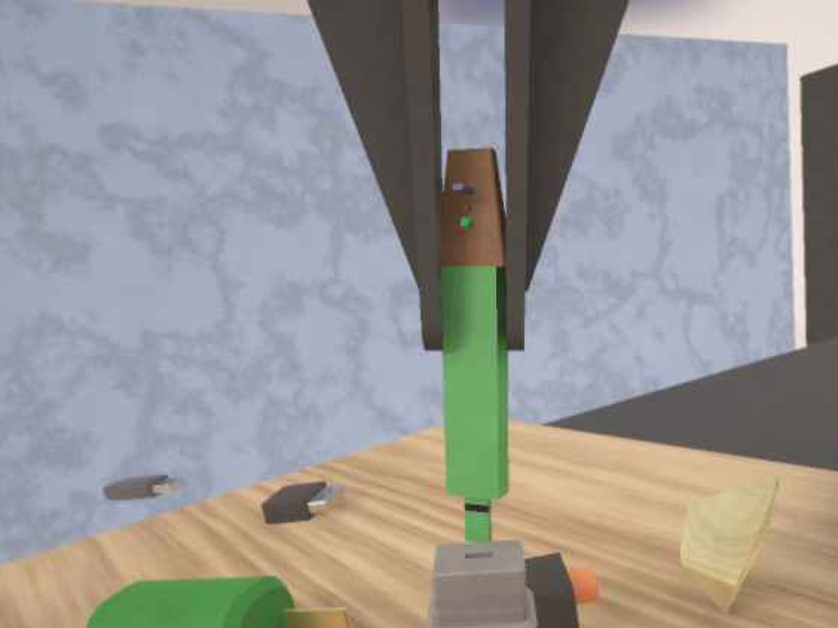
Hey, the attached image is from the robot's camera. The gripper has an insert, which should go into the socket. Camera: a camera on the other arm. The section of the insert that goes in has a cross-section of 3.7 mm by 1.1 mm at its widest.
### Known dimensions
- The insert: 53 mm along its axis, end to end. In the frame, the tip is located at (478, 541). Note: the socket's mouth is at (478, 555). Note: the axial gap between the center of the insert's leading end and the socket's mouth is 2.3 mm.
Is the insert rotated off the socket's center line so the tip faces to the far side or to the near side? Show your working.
Tip at (478, 541)
50 mm back along its center line: (472, 179)
If it were straight, that would be at (461, 175)
The difference has a component of 2.7 px to the far side
At about 0.94 px/mm, that's 2.7 / 0.94 = 2.9 mm
Its tail end leans asin(2.9 / 50) = 3° that way, so its tip points to the near side
So: Near side
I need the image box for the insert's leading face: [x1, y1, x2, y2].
[465, 538, 491, 544]
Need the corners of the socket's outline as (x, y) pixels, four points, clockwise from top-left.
(464, 553), (493, 552), (493, 557), (464, 558)
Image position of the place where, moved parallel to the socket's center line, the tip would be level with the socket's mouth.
(479, 555)
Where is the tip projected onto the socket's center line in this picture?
(478, 541)
